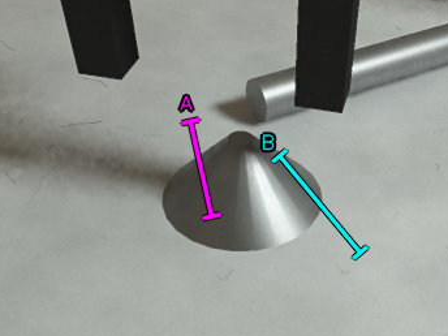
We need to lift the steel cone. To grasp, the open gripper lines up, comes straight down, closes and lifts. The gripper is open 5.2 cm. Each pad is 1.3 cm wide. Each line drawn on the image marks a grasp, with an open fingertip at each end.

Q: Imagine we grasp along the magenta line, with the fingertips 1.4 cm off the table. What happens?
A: It slips out of the fingers as they lift.
